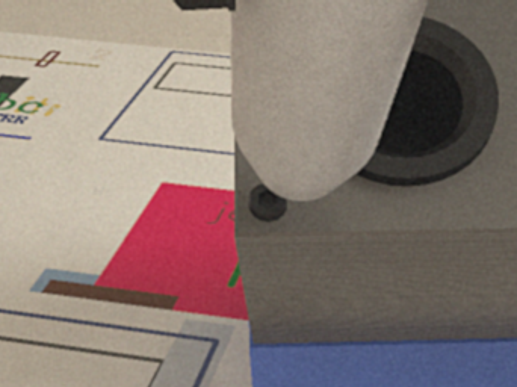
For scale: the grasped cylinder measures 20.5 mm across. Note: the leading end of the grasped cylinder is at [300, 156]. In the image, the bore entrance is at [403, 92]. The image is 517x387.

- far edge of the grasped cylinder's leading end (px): [305, 114]
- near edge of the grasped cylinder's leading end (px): [295, 200]
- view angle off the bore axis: 36°
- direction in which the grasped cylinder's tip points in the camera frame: [-0.13, 0.21, 0.97]
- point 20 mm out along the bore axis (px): [417, 10]
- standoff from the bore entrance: 9 mm
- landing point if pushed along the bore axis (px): [300, 187]
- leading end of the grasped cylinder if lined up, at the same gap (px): [409, 58]
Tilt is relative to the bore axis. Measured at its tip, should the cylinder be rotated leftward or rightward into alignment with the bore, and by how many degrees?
Rightward, 5°
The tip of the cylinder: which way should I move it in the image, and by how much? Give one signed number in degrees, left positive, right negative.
-5°
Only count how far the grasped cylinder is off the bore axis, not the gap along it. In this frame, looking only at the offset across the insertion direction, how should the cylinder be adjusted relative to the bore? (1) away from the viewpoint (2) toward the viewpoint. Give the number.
1
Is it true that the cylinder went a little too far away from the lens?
No
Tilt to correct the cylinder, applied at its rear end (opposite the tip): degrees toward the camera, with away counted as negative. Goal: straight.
-6°
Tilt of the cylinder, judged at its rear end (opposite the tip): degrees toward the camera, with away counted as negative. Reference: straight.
6°
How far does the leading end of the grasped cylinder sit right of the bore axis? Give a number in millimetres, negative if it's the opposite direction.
-15
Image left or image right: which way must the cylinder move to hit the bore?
Image right
